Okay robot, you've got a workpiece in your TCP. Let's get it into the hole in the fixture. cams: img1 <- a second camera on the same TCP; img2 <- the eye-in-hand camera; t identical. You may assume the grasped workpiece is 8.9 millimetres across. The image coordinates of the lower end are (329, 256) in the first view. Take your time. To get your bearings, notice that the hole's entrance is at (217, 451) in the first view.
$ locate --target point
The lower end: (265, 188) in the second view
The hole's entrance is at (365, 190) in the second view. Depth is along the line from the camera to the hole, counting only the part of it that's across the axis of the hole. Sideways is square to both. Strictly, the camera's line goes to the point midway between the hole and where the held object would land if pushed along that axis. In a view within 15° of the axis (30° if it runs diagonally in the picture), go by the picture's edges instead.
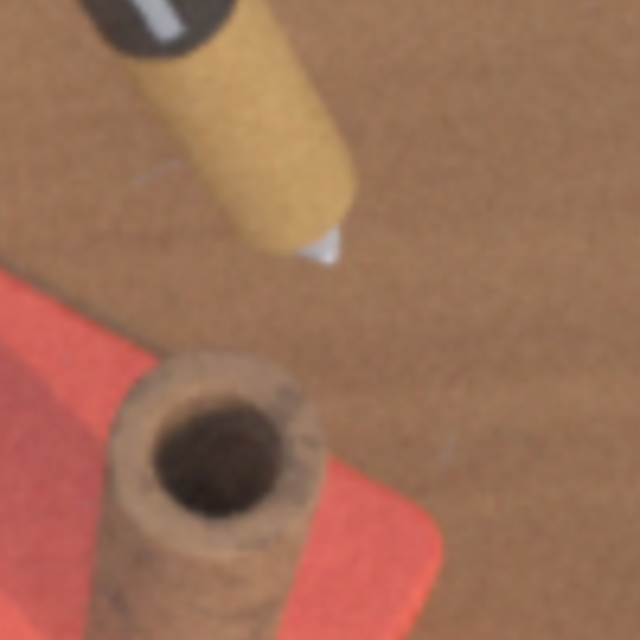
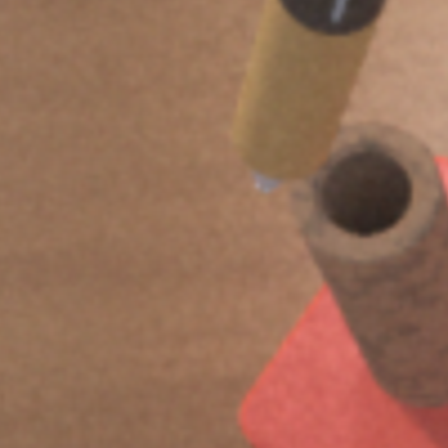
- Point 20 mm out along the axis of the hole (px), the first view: (238, 352)
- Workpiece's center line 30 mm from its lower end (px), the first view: (220, 78)
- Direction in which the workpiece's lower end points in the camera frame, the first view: [0.31, 0.22, 0.93]
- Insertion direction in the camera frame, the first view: [0.00, 0.24, 0.97]
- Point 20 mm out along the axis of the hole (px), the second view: (332, 110)
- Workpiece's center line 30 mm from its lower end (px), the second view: (308, 54)
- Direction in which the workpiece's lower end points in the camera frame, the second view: [-0.31, 0.26, 0.91]
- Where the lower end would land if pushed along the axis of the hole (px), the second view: (301, 258)
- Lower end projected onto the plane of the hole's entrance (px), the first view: (303, 353)
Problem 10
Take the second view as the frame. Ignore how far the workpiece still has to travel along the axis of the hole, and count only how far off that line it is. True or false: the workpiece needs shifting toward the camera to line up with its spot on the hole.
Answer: False
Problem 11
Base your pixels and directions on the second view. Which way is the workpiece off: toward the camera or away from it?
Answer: Toward the camera, 3.9 mm.
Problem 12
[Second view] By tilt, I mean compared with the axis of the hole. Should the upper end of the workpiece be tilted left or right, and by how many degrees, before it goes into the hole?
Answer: Left, 16 degrees
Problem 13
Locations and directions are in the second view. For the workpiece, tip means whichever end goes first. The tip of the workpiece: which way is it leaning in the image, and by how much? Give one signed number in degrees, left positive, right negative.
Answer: 16°
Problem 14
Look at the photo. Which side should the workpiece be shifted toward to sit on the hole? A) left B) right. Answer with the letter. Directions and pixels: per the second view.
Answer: B
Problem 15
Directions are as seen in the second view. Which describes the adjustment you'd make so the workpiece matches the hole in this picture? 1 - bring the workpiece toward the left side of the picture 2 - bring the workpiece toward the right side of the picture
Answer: 2
